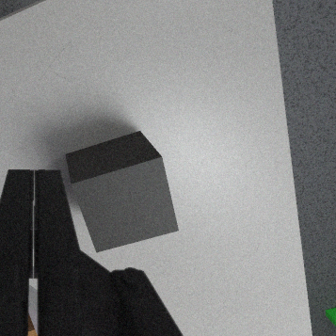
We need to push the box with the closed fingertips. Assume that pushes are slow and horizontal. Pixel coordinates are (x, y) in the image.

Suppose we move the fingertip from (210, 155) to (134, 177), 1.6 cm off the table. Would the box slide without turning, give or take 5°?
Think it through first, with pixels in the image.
In the image, it goes mostly left.
The center of mass is at (118, 190). Projected to the push's height, it's at (116, 184).
The push's line passes through the center of mass.
Pushing left, through the center of mass, slides it with almost no turn.
Answer: Yes
